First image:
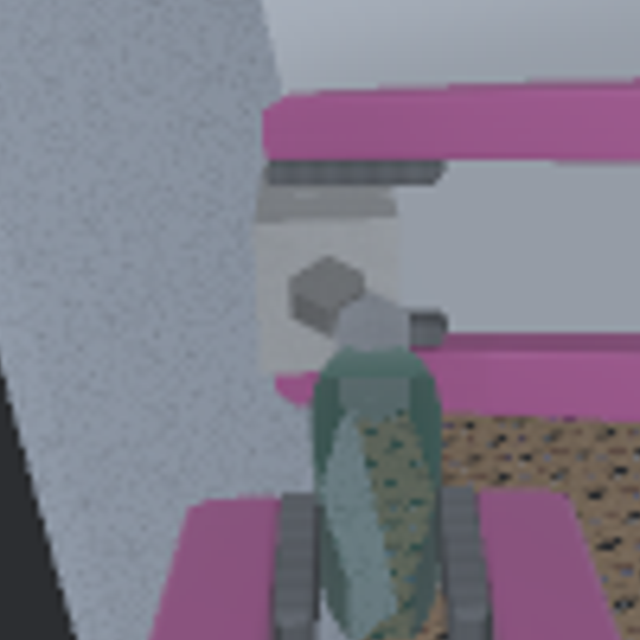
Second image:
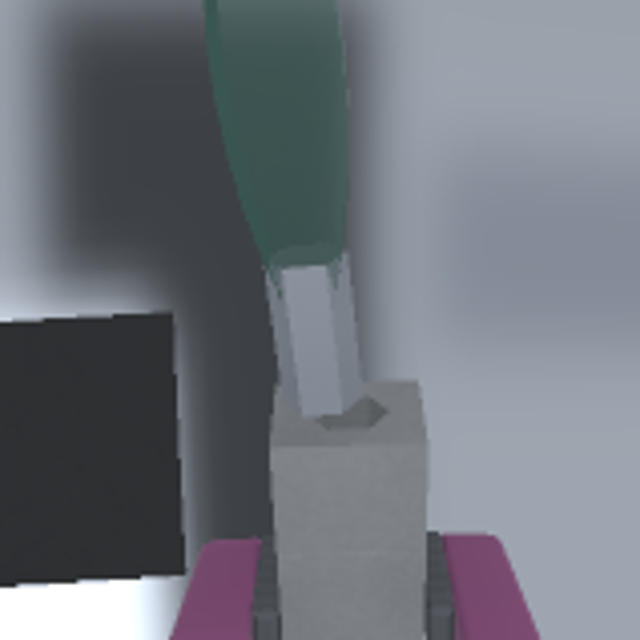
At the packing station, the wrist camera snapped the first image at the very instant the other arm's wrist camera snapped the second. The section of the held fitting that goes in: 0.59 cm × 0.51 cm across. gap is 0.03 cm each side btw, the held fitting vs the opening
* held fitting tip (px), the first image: [373, 327]
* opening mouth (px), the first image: [328, 297]
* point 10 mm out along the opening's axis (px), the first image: [330, 332]
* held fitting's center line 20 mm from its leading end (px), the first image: [376, 434]
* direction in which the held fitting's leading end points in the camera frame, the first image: [-0.02, -0.44, 0.90]
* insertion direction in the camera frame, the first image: [-0.04, -0.36, 0.93]
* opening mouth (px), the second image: [348, 412]
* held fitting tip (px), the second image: [323, 401]
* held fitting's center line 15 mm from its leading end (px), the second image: [299, 207]
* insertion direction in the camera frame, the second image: [0.02, 0.81, 0.59]
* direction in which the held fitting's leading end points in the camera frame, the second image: [0.10, 0.82, 0.56]
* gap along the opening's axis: 3 mm
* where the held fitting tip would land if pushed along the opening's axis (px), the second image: [324, 432]
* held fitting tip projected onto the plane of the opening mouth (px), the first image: [371, 318]
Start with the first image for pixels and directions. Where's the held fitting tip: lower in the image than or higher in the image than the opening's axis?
lower
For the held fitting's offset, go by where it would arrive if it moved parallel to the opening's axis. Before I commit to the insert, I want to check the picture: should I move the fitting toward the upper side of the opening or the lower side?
Move it toward the upper side in the picture.
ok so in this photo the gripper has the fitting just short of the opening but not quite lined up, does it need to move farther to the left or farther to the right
farther to the left
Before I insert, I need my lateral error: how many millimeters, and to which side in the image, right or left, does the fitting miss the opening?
3 mm, right
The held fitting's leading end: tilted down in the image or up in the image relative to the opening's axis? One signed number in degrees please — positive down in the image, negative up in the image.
-5
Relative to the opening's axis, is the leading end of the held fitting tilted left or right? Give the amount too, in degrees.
1° right
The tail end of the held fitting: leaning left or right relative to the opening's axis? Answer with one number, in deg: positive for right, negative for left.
-1
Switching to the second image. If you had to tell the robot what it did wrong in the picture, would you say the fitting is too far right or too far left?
I'd say it's too far left.
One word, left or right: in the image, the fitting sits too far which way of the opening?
left
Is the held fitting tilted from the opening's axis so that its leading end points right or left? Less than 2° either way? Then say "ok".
right
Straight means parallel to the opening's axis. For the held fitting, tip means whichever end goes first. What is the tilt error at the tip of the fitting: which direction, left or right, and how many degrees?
Right, 5°
